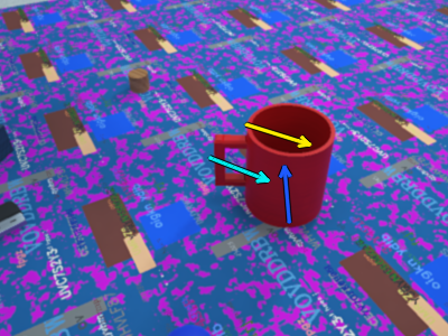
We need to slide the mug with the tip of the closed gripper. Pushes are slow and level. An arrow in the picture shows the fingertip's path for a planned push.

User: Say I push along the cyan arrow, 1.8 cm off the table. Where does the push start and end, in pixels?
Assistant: From [210, 157] to [267, 180]

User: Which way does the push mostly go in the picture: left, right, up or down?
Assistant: right

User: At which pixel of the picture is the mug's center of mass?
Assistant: [279, 169]

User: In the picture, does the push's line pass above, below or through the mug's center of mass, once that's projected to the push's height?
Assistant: Through it

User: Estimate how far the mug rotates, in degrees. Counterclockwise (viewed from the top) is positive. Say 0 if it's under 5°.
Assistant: 0
